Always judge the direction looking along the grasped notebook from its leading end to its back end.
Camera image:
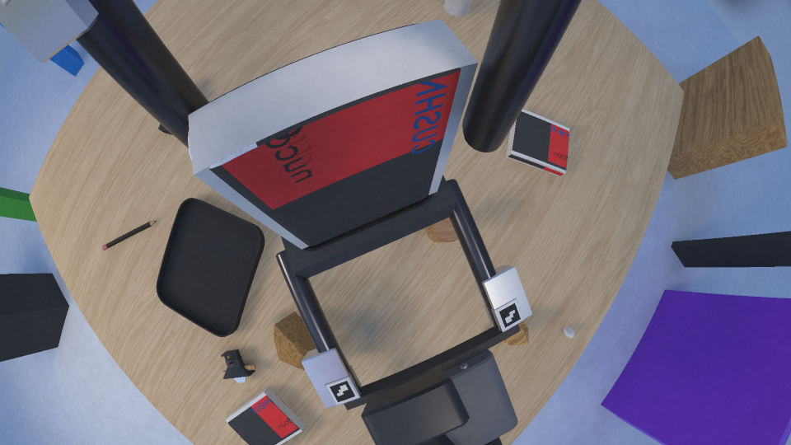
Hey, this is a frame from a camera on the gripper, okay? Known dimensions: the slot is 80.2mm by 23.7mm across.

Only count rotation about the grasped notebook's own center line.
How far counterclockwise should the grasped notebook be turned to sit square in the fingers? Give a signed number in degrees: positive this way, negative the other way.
23
